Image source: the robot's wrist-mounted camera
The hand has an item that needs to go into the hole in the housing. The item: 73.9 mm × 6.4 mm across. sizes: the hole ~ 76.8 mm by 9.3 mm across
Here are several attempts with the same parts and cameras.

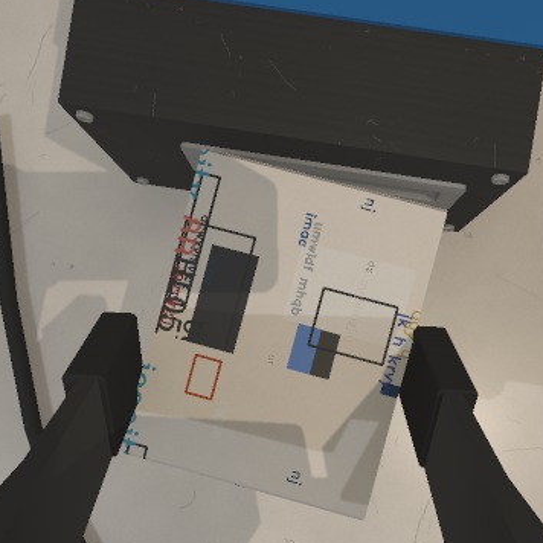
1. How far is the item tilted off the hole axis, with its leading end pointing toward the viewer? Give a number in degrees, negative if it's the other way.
0
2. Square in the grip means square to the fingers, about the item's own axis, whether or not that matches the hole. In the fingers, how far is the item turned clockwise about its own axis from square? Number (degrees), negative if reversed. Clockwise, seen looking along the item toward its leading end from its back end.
-4
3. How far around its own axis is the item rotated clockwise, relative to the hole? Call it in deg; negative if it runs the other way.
-1
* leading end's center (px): (324, 181)
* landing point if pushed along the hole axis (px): (327, 162)

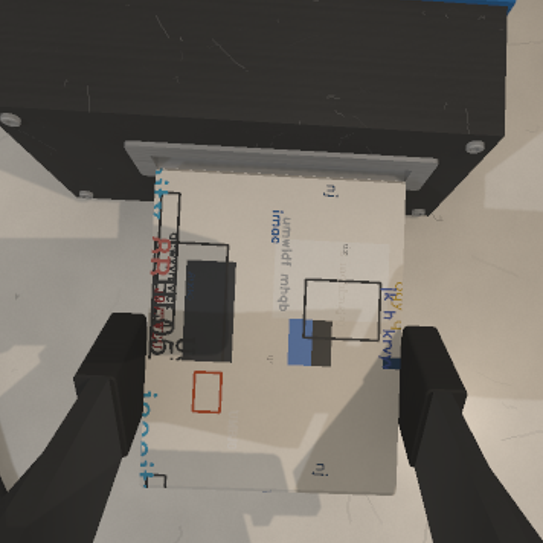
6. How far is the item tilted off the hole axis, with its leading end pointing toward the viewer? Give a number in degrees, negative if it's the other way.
0
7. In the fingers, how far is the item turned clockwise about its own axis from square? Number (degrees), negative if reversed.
0
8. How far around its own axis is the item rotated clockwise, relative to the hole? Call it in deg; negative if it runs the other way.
0
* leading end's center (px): (282, 177)
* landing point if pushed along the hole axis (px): (282, 169)

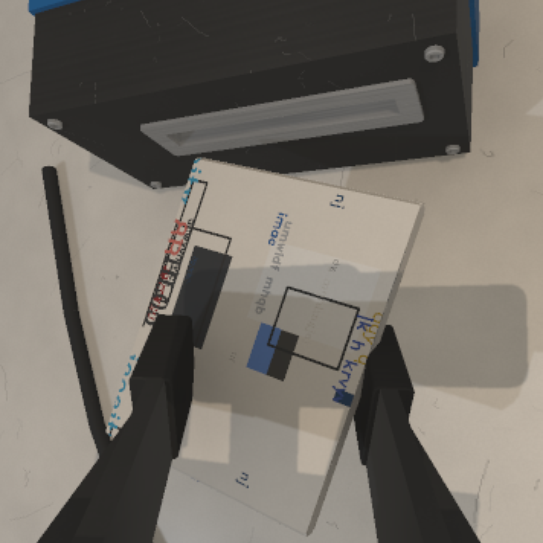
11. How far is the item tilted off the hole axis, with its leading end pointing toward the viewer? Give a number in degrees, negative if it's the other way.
6
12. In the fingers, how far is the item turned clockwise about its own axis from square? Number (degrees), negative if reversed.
-26
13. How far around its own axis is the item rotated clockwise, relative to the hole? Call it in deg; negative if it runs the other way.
-2
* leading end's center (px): (302, 180)
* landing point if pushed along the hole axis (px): (305, 107)

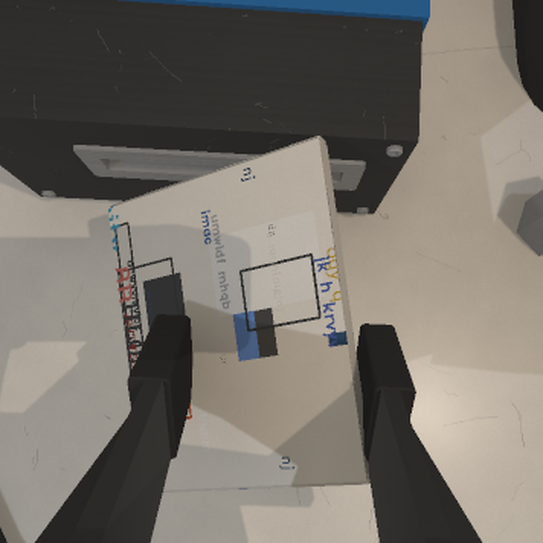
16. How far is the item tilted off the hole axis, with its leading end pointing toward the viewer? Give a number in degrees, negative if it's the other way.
-2
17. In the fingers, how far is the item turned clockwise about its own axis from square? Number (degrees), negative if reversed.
-27
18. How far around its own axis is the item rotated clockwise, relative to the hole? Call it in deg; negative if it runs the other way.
-27
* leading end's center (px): (208, 176)
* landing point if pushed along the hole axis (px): (209, 154)

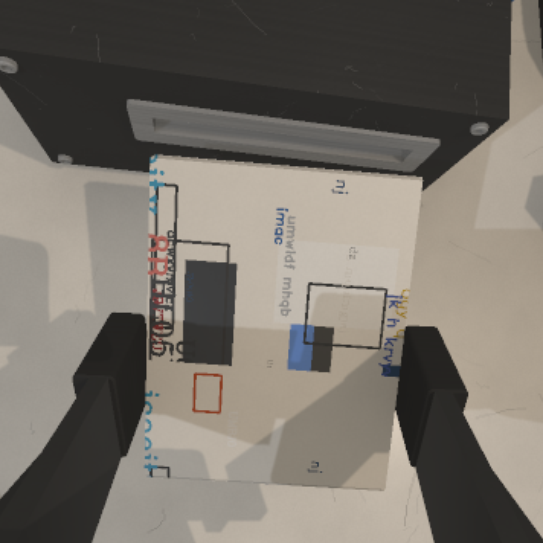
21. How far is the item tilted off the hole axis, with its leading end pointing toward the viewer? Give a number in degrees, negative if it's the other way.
15
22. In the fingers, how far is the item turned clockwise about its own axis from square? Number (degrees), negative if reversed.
0
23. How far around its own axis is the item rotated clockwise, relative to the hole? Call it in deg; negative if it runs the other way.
-8
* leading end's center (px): (288, 167)
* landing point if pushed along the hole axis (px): (289, 123)

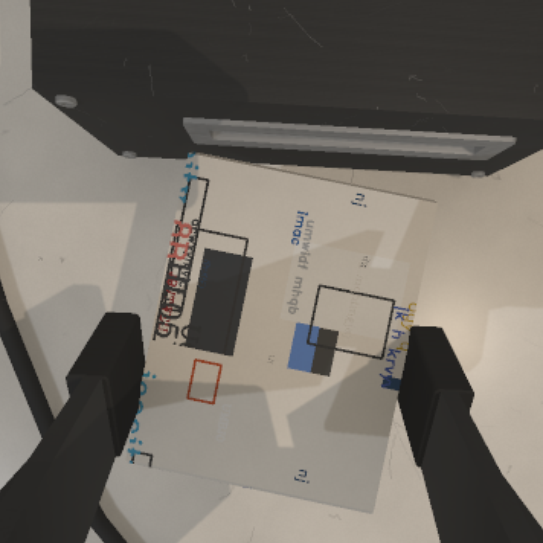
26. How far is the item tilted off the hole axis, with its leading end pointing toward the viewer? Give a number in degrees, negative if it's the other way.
-8
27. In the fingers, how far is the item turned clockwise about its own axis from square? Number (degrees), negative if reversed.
-3
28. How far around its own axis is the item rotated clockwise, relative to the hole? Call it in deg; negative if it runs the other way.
-4
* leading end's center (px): (313, 178)
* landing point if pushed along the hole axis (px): (314, 146)

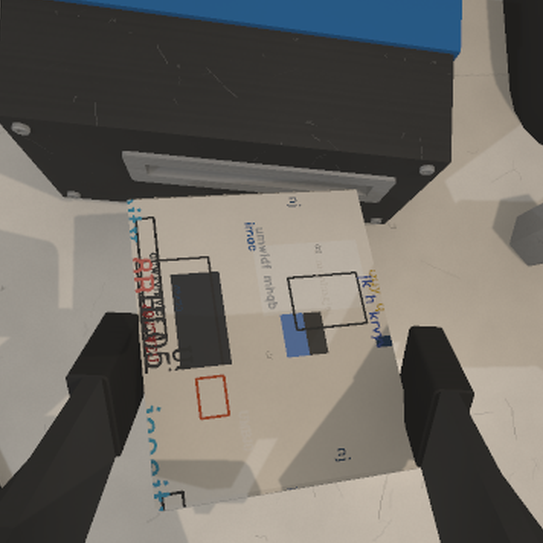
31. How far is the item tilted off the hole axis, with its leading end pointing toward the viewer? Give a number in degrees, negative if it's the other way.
-15
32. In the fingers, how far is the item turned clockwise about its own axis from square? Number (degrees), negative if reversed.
7
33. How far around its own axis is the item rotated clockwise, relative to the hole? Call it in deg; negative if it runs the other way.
3
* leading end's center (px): (245, 197)
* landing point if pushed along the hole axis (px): (247, 170)

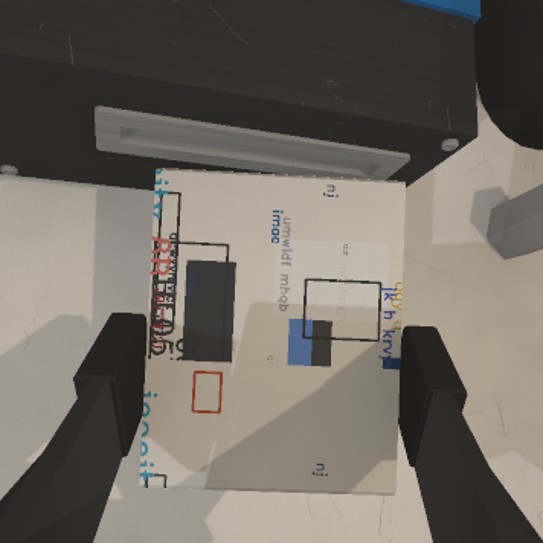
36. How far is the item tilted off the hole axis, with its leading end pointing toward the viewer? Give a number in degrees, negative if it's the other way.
2
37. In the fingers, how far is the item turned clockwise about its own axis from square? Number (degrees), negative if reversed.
0
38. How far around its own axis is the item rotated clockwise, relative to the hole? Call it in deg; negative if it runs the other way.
-17
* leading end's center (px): (282, 177)
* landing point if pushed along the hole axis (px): (281, 162)
